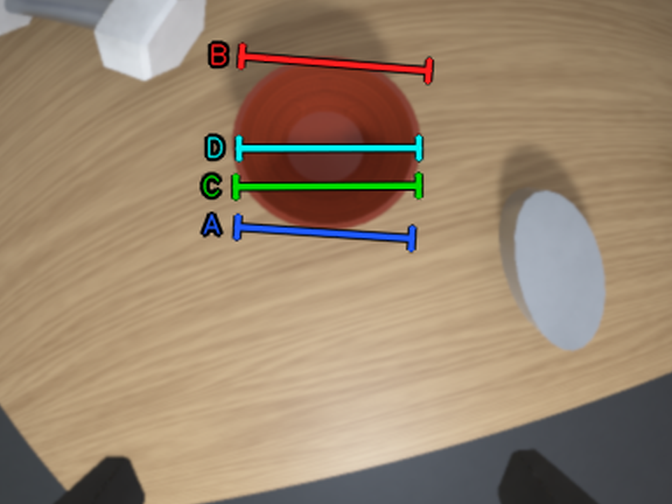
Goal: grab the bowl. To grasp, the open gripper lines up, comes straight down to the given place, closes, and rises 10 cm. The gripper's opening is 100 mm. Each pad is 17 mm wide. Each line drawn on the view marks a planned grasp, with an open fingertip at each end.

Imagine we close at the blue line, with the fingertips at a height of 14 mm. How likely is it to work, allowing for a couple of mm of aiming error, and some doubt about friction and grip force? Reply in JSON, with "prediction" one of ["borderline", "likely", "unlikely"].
{"prediction": "unlikely"}
